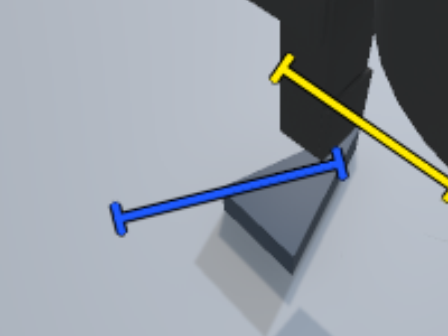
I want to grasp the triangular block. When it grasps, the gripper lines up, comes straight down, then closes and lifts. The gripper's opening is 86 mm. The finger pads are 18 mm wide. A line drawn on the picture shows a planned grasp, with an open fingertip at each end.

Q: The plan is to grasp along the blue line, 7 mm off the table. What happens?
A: A finger hits the triangular block on the way in.
